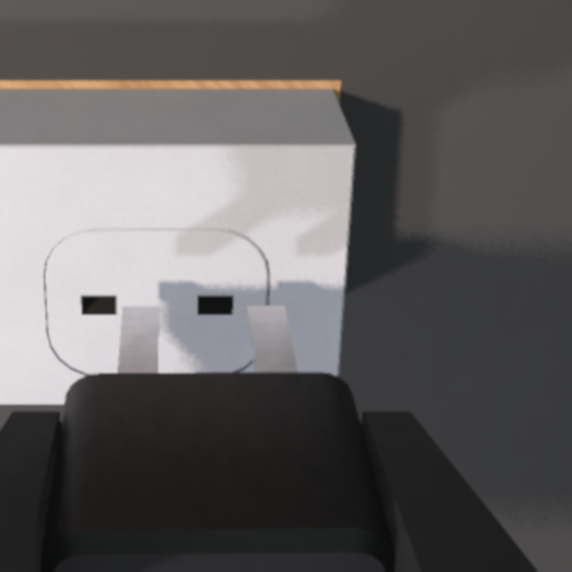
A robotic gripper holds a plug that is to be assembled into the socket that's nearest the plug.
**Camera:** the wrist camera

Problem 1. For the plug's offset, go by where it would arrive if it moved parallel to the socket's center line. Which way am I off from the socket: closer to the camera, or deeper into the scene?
Closer to the camera.
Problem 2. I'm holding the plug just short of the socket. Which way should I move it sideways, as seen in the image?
Left.
